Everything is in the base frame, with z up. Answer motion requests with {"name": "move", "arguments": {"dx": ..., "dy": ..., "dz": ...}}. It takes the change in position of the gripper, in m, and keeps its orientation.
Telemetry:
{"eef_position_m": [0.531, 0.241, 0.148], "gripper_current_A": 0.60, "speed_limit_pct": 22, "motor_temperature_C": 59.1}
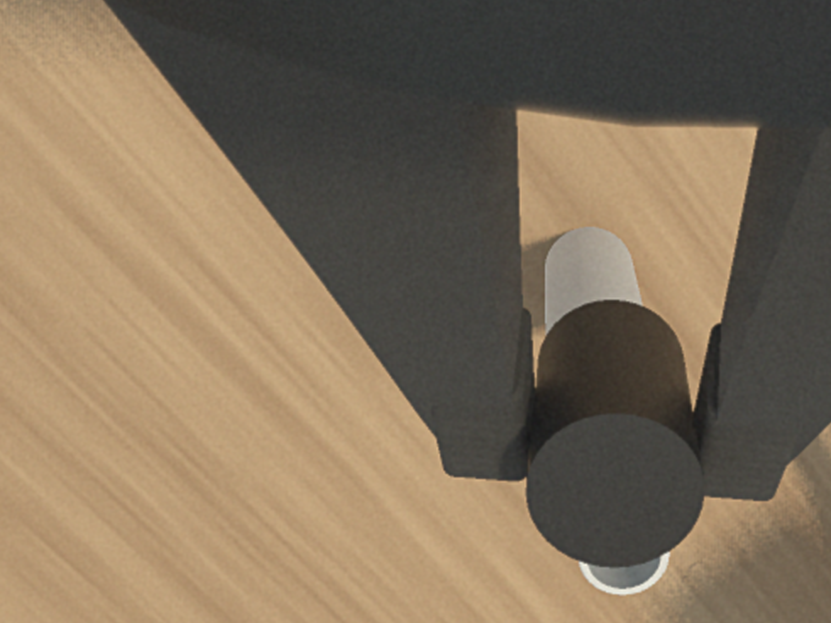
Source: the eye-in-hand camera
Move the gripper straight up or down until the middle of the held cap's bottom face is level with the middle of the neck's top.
{"name": "move", "arguments": {"dx": 0.000, "dy": 0.000, "dz": -0.008}}
